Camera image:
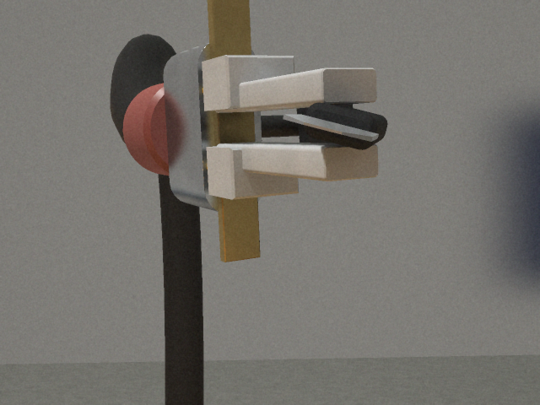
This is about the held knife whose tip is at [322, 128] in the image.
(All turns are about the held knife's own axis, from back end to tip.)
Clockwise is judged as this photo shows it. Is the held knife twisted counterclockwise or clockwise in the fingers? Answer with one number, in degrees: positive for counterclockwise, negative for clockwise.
-16
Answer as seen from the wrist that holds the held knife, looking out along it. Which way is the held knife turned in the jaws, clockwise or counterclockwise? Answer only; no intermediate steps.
Counterclockwise
